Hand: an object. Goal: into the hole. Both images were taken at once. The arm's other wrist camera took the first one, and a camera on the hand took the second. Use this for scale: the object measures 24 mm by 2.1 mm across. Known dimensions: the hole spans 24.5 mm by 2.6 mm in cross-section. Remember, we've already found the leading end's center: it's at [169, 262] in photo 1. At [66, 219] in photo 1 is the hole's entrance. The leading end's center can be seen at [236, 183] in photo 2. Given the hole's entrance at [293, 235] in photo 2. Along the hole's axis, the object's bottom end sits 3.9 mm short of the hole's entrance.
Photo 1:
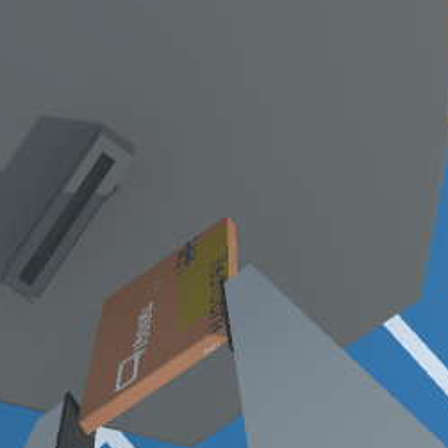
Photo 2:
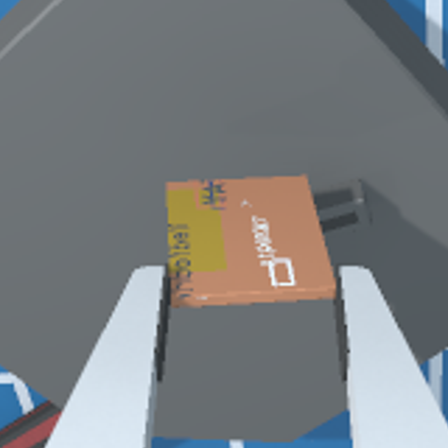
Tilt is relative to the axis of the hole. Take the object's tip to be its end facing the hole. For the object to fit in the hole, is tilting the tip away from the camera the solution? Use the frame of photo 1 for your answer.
Yes
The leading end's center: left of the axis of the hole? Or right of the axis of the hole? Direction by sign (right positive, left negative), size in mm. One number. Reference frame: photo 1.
+17
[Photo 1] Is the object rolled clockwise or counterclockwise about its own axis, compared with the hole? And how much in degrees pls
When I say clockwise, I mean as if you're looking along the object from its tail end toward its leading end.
Clockwise, 19.4°
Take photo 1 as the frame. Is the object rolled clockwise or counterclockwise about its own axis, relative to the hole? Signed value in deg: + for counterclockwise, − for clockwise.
-19.4
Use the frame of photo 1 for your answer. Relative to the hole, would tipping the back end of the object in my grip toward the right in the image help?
Yes
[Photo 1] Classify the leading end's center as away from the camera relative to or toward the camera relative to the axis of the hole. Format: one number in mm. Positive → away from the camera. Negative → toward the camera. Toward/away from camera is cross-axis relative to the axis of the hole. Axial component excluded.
+3
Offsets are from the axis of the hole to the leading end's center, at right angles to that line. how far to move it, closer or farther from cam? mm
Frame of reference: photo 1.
closer, 3 mm
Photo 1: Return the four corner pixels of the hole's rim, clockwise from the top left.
[102, 151], [115, 160], [30, 287], [17, 277]
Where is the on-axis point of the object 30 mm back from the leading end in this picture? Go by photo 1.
[158, 370]
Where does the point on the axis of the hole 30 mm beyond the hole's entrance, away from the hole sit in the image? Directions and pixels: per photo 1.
[46, 294]
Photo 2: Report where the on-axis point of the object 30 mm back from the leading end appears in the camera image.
[253, 289]
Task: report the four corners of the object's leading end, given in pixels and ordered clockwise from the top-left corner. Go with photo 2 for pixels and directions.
[166, 181], [305, 174], [305, 185], [166, 192]
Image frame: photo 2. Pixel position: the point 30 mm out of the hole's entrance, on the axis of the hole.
[299, 347]
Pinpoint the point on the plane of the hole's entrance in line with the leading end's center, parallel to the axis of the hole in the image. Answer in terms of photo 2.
[236, 171]
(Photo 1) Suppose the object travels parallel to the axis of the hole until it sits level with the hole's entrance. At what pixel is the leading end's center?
[169, 253]
